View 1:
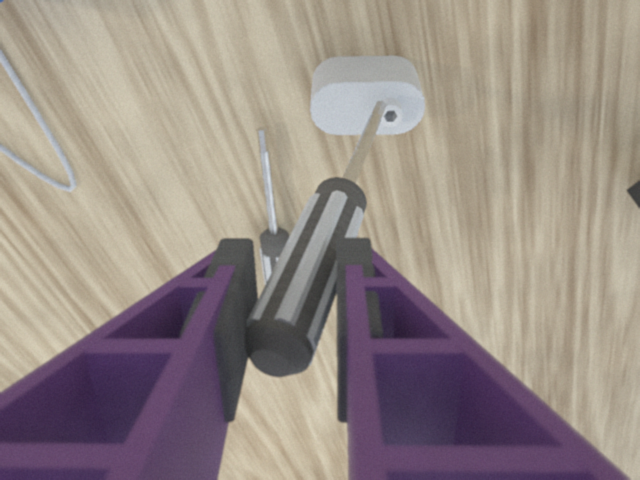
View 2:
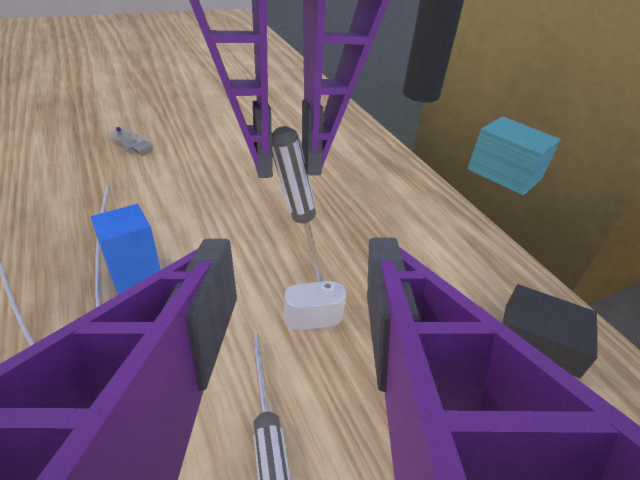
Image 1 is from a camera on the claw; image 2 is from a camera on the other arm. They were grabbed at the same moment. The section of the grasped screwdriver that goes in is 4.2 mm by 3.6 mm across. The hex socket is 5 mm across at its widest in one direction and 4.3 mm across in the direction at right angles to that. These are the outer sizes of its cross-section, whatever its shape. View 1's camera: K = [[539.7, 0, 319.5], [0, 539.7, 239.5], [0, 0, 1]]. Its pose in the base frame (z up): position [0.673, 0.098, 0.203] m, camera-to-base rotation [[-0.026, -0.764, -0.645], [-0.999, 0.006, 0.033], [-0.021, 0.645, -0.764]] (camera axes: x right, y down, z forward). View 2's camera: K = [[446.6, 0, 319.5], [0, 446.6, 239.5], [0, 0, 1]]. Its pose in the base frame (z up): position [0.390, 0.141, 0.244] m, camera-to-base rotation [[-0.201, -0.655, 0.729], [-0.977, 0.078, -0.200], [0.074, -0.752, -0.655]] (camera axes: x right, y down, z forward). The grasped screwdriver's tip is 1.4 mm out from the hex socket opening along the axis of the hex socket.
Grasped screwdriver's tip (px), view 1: (381, 105)
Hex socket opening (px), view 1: (390, 116)
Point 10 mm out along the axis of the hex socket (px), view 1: (392, 130)
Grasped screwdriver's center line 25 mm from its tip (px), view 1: (365, 140)
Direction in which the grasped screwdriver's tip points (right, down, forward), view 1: [0.27, -0.62, 0.73]
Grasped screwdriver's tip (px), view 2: (321, 279)
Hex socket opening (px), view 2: (327, 285)
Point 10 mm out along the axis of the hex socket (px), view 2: (329, 275)
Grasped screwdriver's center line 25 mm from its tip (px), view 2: (314, 253)
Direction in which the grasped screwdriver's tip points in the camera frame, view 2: [0.17, 0.71, 0.68]
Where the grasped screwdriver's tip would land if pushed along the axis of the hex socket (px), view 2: (320, 281)
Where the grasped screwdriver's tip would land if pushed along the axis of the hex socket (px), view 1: (380, 103)
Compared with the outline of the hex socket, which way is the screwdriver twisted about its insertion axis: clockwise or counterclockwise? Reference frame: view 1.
It's twisted counterclockwise.
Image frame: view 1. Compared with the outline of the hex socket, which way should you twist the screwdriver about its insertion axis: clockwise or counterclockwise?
Twist it clockwise.
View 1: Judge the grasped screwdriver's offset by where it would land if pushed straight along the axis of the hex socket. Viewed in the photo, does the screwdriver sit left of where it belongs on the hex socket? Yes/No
Yes
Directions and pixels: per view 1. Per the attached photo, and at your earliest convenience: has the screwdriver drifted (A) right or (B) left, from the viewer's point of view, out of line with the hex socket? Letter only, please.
B
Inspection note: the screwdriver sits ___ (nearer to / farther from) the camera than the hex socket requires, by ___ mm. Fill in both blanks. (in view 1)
Nearer to, 5.5 mm
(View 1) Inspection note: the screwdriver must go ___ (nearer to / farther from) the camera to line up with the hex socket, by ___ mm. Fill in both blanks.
Farther from, 5.5 mm
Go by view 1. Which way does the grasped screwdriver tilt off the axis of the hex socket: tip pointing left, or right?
Right
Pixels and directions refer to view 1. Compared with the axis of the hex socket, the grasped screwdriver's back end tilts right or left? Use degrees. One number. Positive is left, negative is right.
14
